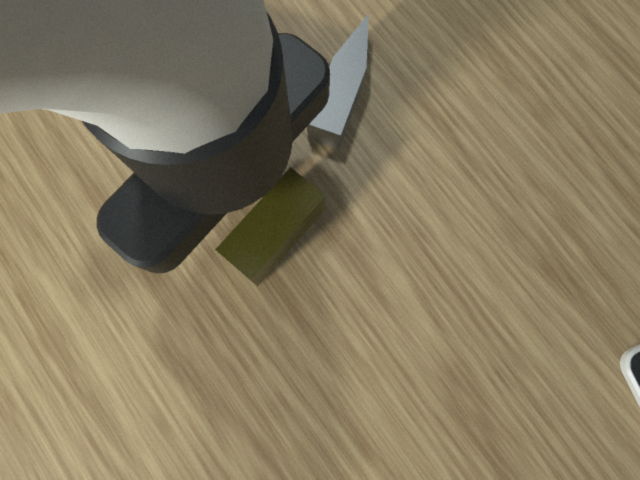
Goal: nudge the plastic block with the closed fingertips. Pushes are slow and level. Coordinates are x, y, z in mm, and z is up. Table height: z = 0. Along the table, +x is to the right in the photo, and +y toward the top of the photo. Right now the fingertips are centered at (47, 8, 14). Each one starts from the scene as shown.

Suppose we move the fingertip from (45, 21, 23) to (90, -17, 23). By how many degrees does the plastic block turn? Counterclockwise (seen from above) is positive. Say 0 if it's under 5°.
-54

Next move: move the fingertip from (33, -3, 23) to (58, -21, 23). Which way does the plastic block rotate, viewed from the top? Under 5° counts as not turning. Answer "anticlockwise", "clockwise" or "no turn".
anticlockwise

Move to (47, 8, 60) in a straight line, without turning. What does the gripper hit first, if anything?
Nothing

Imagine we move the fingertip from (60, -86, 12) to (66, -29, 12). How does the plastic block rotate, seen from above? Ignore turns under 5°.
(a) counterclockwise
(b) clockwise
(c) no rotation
b

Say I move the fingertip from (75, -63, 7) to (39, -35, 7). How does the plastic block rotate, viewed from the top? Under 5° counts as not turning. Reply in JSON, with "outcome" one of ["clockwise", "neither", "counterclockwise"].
{"outcome": "clockwise"}
